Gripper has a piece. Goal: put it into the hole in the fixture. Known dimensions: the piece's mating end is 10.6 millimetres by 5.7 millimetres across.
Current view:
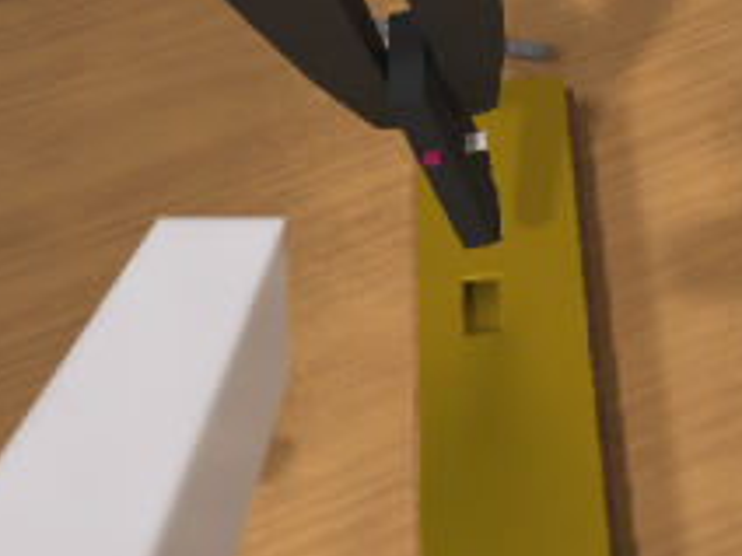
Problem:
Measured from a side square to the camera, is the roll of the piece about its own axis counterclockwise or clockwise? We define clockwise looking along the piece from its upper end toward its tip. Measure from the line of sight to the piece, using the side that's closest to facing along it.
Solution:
clockwise
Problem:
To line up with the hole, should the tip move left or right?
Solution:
left
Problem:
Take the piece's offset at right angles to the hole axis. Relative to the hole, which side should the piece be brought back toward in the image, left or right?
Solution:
Left
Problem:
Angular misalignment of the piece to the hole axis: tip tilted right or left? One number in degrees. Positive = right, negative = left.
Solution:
+10
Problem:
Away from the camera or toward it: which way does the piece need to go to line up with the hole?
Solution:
toward
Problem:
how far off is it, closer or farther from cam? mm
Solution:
farther, 4.2 mm
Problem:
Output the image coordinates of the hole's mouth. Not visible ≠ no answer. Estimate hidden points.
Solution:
[481, 304]
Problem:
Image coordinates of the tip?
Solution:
[486, 220]
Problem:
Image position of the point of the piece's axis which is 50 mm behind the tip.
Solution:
[409, 63]
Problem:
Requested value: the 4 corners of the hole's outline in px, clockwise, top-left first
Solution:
[462, 278], [498, 275], [501, 330], [464, 332]
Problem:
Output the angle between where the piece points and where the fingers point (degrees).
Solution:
0 degrees
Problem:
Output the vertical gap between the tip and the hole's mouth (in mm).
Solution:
23.7 mm
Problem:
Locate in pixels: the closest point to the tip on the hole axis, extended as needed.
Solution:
[471, 241]
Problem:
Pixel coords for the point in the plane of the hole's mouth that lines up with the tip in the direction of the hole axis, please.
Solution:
[495, 283]
